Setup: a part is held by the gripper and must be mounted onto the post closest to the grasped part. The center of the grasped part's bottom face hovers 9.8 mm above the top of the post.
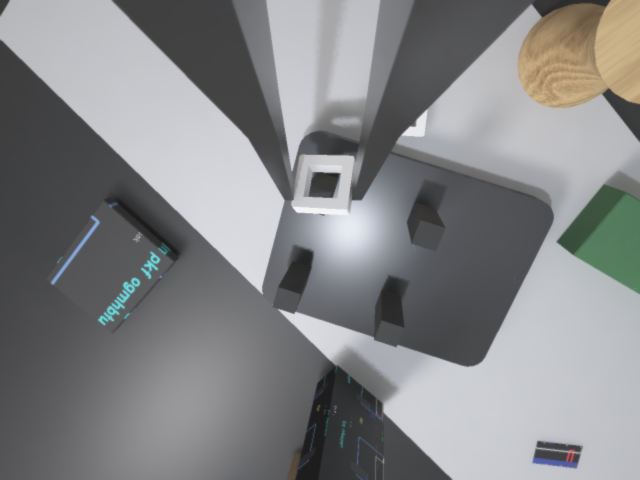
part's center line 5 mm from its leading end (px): (323, 182)
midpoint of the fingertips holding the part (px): (323, 194)
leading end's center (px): (326, 187)
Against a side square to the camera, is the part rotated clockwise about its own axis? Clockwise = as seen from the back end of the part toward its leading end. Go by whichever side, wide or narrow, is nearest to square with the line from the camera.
yes
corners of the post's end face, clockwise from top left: (306, 184), (331, 192), (324, 216), (299, 208)
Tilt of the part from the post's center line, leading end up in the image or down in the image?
down
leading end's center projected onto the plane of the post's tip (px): (328, 183)
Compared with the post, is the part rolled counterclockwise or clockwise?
counterclockwise
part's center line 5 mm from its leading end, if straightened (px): (324, 190)
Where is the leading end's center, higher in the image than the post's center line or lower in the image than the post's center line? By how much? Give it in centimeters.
higher, 0.76 cm
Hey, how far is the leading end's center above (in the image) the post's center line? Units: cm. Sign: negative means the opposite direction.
0.76
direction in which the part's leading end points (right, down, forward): [0.23, 0.28, 0.93]
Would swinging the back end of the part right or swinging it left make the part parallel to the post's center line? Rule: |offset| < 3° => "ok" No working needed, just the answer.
right
